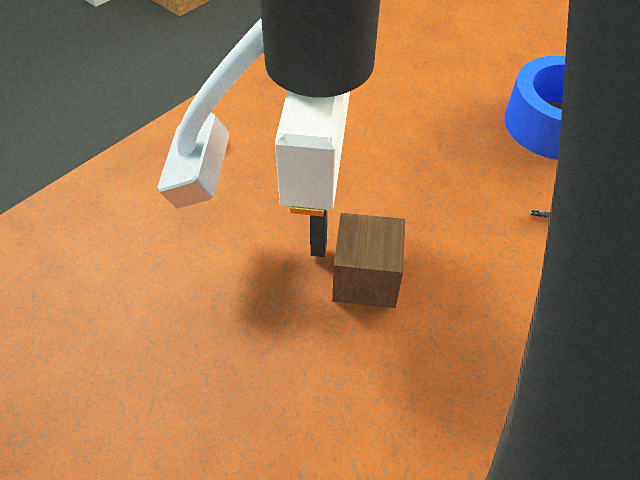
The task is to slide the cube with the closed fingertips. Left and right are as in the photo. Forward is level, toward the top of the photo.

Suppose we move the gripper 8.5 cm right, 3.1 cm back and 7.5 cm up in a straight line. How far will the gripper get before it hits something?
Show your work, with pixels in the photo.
Path of the gripper's tip: (318, 250) to (435, 223)
Height above the table: 0.6 cm to 8.2 cm
After 1.5 cm, a finger hits the cube at (339, 240).
Answer: About 1.5 cm
